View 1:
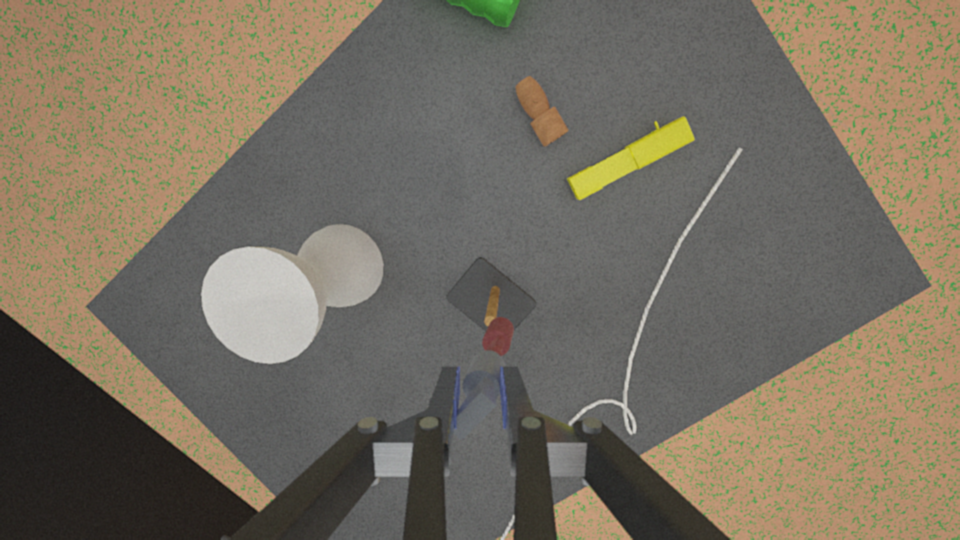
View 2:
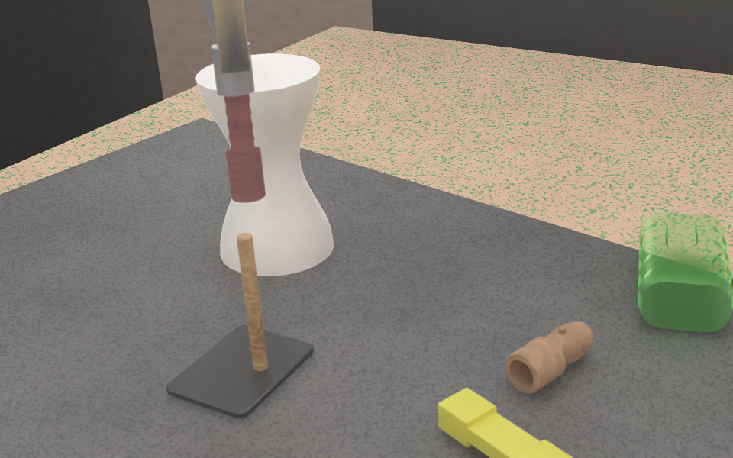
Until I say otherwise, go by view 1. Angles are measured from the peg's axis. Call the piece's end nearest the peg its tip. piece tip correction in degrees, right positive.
-5

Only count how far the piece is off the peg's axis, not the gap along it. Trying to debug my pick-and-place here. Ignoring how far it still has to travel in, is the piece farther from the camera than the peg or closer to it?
Closer

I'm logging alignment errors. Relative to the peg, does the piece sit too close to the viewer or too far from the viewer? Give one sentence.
It sits too close to the viewer.

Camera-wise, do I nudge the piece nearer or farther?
farther

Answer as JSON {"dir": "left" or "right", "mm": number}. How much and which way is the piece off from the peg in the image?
{"dir": "right", "mm": 5.6}
